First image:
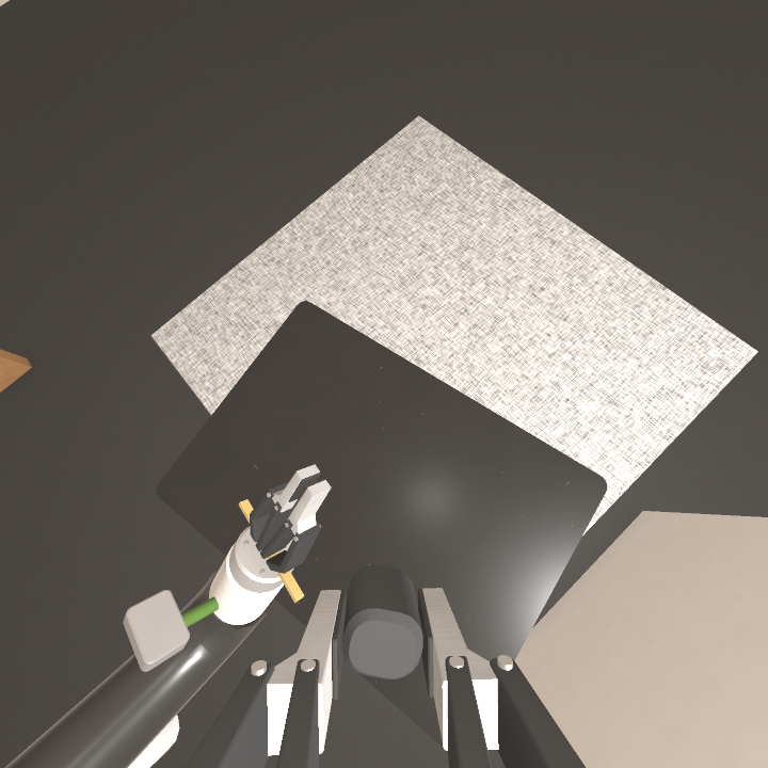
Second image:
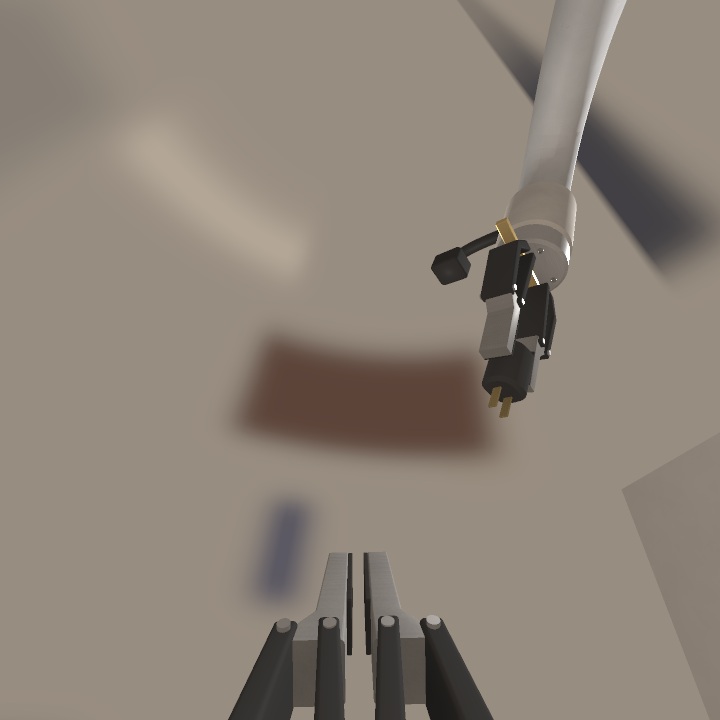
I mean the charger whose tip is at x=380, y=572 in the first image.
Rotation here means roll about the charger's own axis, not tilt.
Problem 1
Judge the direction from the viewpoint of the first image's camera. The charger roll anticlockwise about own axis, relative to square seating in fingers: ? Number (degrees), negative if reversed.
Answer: -12.9
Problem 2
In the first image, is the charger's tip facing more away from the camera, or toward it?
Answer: Away
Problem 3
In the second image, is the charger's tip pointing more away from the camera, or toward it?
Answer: Toward
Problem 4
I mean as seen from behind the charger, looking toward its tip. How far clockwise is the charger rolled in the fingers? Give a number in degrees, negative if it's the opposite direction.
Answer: 12.9
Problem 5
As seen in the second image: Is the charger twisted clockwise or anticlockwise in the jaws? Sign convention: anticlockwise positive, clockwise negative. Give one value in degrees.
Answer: 12.9
